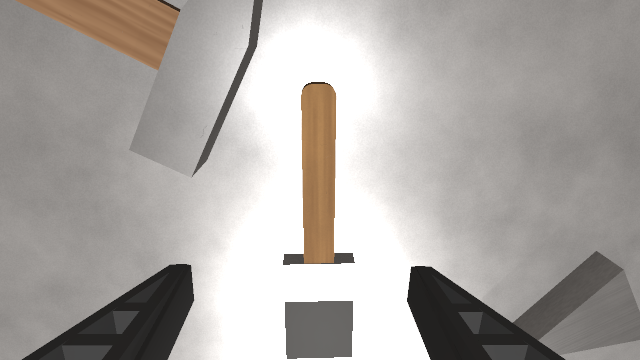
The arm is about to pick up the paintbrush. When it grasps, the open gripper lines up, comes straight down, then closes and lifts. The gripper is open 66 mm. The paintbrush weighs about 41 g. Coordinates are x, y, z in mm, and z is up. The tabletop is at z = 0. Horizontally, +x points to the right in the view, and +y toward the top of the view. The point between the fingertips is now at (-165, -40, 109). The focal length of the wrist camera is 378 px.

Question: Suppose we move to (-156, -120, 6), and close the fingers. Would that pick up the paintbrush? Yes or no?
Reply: Yes
